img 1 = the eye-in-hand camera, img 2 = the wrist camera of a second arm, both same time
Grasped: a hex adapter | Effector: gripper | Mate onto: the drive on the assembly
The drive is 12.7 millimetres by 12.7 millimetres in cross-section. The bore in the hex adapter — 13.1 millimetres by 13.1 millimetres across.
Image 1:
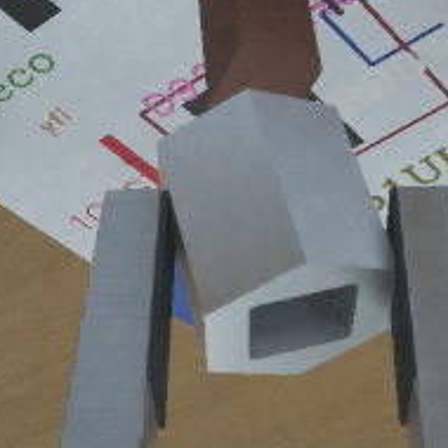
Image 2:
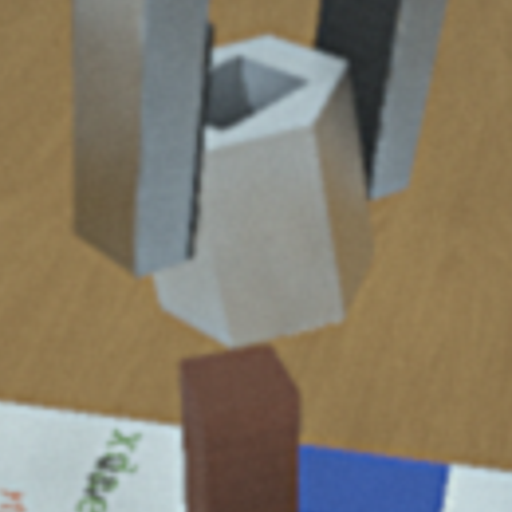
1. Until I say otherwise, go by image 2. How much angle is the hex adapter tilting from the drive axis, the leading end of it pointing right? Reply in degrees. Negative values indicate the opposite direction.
10
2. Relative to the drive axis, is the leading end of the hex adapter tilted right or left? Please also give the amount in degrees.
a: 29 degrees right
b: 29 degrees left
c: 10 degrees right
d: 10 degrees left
c
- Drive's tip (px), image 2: [239, 378]
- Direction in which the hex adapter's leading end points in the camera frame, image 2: [0.18, 0.78, 0.60]
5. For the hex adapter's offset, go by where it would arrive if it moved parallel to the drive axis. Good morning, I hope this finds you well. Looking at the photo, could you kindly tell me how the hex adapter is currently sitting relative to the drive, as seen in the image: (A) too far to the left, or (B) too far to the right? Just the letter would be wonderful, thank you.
B
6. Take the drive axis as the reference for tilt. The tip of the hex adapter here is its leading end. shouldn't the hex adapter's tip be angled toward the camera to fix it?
yes
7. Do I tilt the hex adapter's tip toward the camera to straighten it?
Yes.
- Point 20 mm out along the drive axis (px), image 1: [280, 198]
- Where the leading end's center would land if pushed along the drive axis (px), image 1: [237, 83]
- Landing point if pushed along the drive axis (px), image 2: [268, 371]
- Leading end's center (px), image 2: [269, 282]
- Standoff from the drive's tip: 13 mm
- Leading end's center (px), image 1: [246, 154]
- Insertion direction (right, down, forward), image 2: [0.01, 0.82, 0.57]
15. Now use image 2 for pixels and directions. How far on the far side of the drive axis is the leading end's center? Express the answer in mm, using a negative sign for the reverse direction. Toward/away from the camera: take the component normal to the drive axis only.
1
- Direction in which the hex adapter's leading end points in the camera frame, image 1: [-0.28, -0.76, 0.58]
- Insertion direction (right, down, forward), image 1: [-0.13, -0.74, 0.66]
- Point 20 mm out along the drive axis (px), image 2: [238, 240]
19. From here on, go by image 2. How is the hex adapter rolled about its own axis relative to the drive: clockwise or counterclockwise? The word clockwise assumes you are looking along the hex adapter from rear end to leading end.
Counterclockwise
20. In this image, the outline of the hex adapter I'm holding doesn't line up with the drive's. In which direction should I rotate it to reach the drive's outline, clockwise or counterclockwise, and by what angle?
Clockwise, 23°.
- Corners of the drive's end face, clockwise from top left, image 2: [177, 359], [270, 342], [303, 397], [204, 416]
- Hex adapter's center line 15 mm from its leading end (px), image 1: [277, 248]
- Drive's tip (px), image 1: [264, 88]
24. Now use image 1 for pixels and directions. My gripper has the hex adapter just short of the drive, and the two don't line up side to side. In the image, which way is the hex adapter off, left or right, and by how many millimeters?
Left, 4 mm
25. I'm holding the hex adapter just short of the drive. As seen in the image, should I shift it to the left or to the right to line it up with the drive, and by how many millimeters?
To the right, 4 mm
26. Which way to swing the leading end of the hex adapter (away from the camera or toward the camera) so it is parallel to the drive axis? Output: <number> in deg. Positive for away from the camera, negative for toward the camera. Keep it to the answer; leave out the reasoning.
5
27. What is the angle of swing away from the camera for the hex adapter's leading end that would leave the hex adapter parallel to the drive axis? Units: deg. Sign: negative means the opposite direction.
5
